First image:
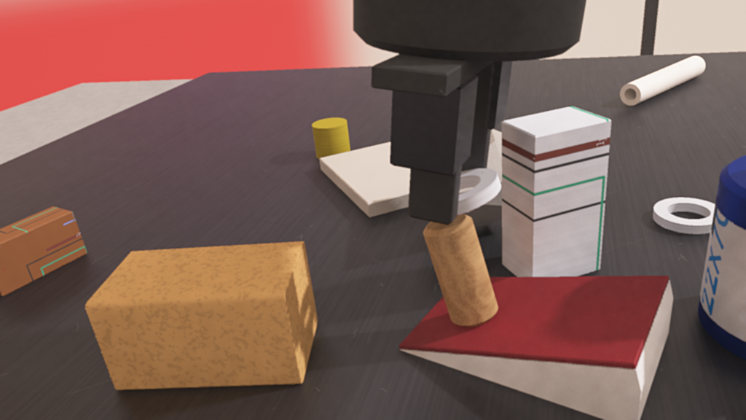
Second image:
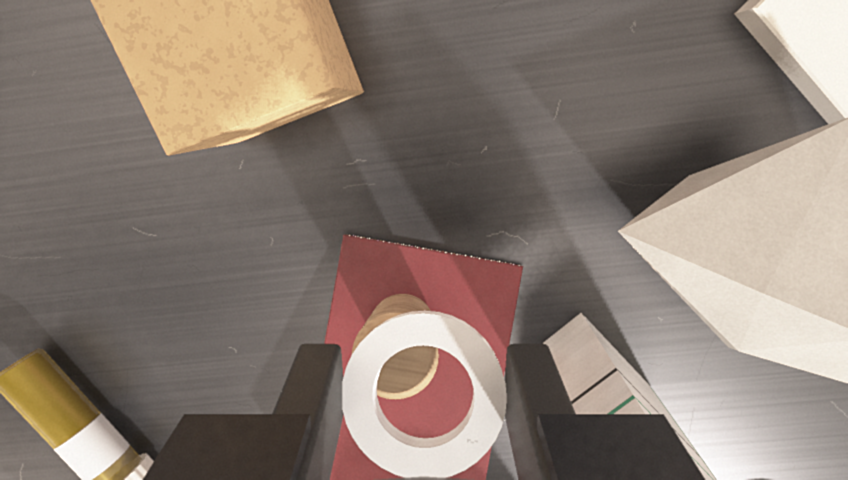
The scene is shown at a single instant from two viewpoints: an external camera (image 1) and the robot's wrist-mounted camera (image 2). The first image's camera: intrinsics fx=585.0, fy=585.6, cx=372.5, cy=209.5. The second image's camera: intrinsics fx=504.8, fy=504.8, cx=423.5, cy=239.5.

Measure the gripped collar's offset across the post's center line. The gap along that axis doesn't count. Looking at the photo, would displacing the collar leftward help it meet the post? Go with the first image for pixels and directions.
Yes
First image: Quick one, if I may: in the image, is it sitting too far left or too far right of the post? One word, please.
right
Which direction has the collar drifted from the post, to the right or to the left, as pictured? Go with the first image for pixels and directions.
It has drifted to the right.
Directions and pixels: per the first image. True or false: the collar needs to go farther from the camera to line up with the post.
False
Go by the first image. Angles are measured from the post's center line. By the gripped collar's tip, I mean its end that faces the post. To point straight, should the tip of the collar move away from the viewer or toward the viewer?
toward
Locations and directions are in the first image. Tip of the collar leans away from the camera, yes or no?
Yes
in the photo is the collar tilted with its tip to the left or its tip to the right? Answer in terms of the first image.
right
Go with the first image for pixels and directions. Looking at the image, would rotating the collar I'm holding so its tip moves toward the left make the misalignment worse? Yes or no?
No
